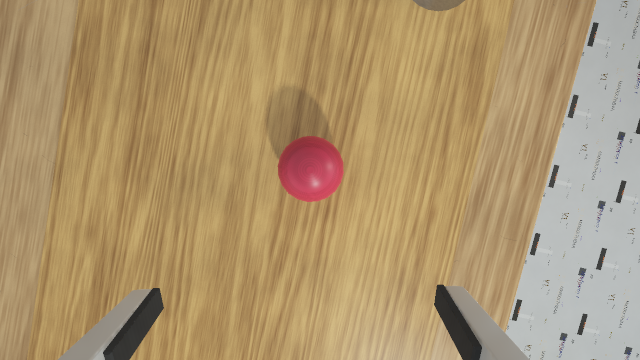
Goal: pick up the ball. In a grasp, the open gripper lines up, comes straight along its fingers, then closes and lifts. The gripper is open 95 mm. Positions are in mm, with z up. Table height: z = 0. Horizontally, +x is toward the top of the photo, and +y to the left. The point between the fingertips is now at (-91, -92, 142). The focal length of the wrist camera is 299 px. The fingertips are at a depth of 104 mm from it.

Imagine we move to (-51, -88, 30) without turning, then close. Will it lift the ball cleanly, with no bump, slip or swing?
Yes.

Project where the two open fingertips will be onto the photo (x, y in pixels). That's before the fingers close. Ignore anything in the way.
(235, 171) and (368, 170)
